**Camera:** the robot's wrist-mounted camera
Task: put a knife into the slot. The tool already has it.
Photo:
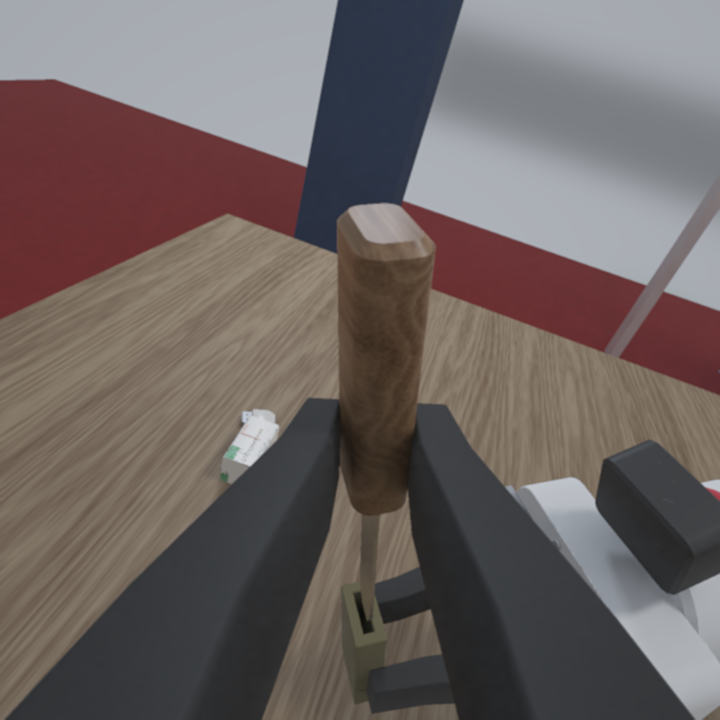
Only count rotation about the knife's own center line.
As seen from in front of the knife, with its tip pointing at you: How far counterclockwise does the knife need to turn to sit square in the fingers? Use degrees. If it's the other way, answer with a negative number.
17
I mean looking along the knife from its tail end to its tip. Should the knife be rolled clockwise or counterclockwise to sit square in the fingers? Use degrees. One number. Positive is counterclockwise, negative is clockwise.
-17
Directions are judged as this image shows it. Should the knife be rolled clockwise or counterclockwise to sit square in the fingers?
Clockwise
